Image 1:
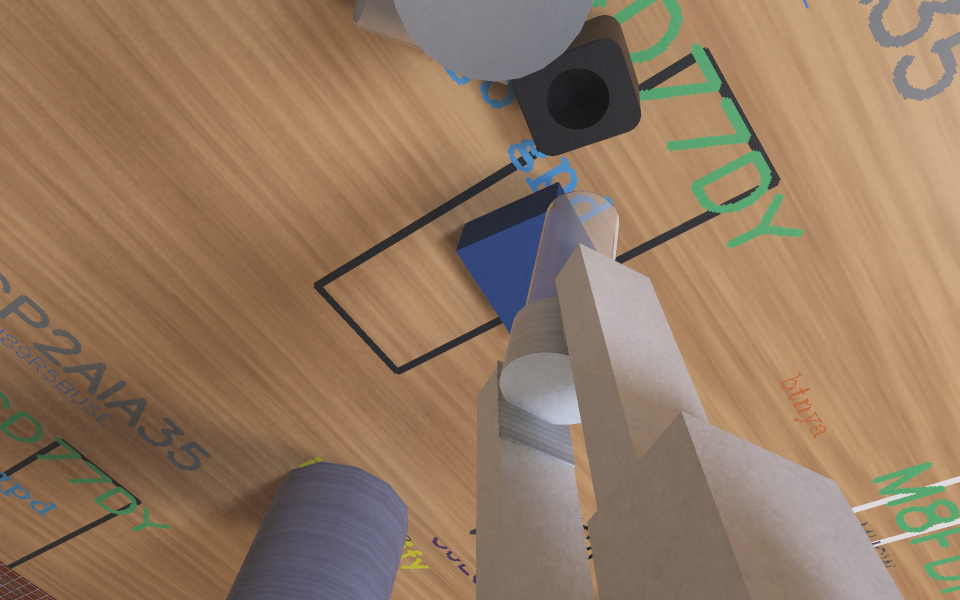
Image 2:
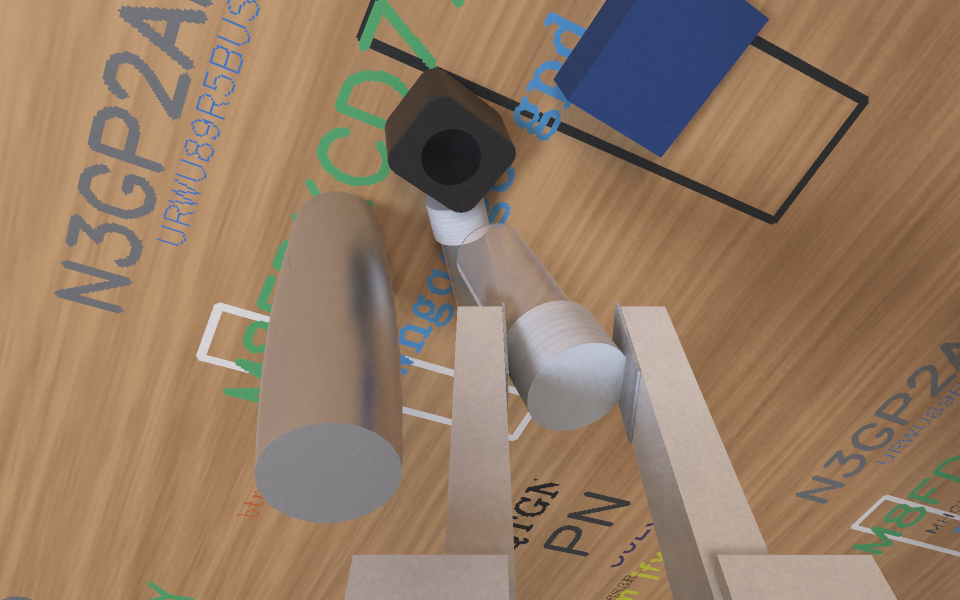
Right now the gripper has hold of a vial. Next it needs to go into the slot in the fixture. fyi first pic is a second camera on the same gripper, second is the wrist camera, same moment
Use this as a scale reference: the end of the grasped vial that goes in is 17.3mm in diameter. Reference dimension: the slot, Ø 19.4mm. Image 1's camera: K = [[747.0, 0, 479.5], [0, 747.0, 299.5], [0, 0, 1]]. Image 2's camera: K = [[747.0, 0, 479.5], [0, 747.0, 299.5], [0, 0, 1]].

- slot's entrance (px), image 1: (577, 99)
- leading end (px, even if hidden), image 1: (582, 218)
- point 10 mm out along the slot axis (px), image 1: (576, 111)
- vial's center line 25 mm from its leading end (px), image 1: (570, 289)
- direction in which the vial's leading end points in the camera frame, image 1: [0.20, -0.69, 0.70]
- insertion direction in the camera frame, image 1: [0.14, -0.57, 0.81]
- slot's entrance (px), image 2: (451, 157)
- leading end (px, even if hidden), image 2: (489, 253)
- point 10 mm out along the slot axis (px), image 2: (454, 171)
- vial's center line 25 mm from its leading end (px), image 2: (526, 308)
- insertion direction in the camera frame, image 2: [-0.14, -0.57, 0.81]
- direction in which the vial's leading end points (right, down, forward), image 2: [-0.31, -0.53, 0.79]
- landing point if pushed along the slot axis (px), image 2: (457, 141)
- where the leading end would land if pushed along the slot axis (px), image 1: (588, 113)
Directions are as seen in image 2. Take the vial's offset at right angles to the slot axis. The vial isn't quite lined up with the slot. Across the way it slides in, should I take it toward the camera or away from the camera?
away
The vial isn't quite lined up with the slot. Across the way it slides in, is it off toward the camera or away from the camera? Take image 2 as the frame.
toward
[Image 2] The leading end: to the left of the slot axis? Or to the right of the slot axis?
right
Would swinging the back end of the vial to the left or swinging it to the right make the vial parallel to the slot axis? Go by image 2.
left
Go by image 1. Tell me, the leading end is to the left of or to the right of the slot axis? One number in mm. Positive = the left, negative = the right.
-3.8
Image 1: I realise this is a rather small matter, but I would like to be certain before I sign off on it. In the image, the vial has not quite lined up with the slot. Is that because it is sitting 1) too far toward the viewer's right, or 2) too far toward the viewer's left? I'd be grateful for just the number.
1
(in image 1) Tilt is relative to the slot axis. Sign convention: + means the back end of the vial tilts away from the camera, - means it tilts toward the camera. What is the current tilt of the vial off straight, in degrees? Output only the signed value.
+9
